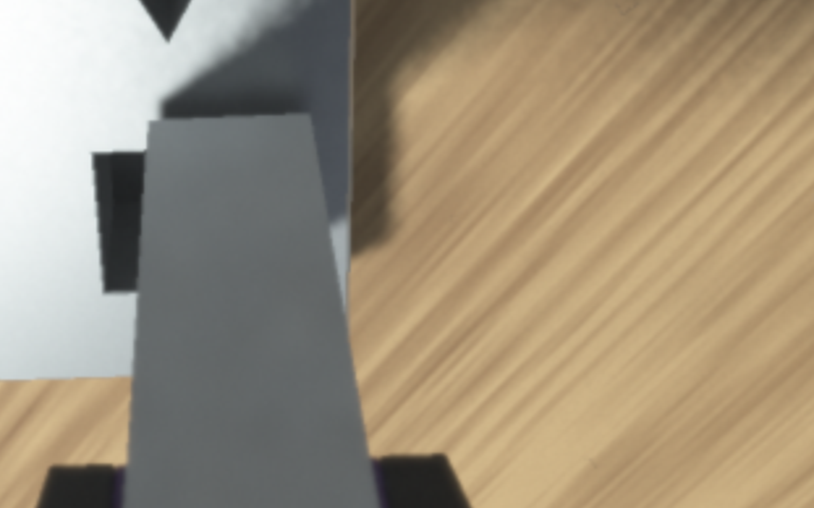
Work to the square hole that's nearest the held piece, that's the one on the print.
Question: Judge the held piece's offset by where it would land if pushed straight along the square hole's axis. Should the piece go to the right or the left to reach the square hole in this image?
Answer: The left
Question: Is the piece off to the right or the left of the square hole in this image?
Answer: The right
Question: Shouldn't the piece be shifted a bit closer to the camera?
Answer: No
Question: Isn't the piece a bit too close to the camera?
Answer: Yes
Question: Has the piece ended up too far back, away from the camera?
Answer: No
